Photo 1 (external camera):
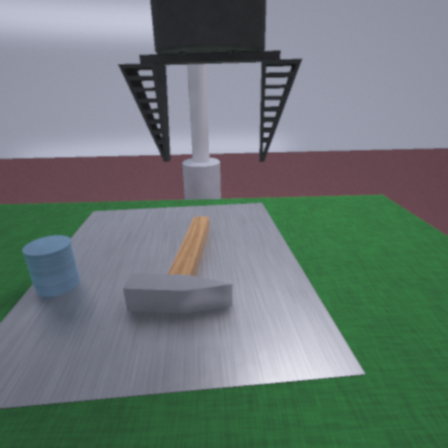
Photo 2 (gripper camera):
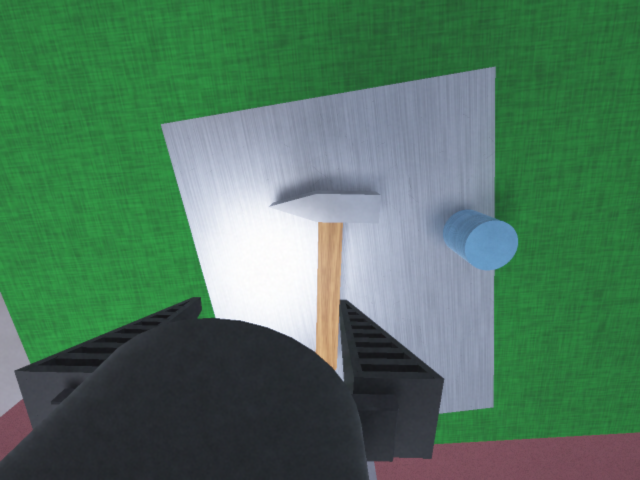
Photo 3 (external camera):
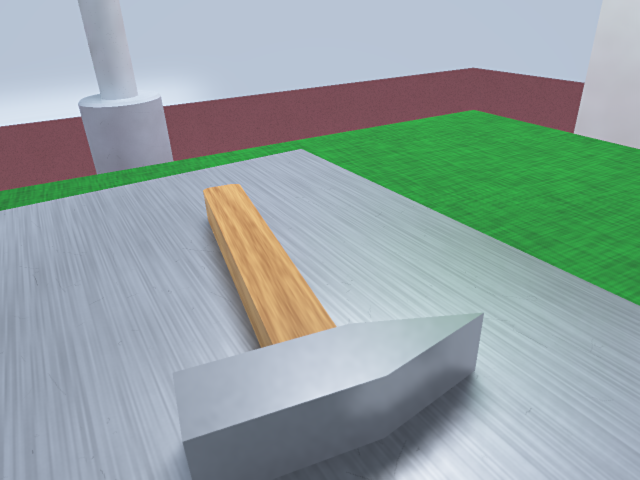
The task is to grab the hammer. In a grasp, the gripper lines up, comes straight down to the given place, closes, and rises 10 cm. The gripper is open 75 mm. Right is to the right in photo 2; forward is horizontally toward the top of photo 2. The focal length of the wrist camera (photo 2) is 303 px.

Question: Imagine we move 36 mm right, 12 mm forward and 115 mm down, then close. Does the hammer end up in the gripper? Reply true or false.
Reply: true

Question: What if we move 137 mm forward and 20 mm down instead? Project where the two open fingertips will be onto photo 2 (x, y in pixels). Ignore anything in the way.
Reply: (186, 26) and (341, 29)

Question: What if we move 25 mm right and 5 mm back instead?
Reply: (247, 312) and (384, 314)

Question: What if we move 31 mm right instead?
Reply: (258, 303) and (396, 306)

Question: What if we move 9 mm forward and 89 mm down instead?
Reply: (241, 240) and (333, 242)

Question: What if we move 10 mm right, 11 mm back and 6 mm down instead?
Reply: (225, 316) and (355, 318)

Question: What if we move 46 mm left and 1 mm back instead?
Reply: (118, 304) and (255, 307)

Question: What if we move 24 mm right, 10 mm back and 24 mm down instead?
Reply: (255, 300) and (374, 302)

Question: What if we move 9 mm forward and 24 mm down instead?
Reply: (215, 271) and (337, 273)
